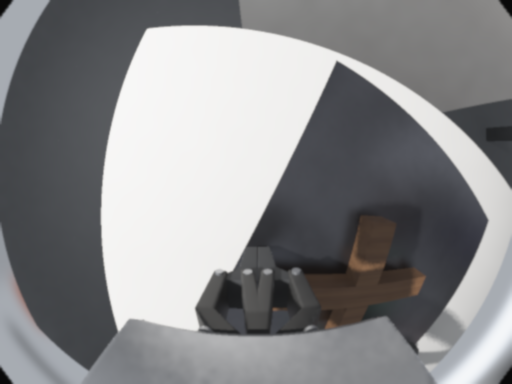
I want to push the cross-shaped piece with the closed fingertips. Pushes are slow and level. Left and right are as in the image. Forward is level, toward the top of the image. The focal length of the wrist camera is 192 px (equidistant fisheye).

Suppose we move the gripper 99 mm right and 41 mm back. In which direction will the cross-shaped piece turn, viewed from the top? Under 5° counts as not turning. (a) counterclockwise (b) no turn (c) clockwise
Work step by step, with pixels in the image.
The push goes from [257, 259] to [366, 290].
In the image, it goes mostly right.
The center of mass is at [357, 289].
The push's line passes through the center of mass.
Pushing right, through the center of mass, slides it with almost no turn.
Answer: b
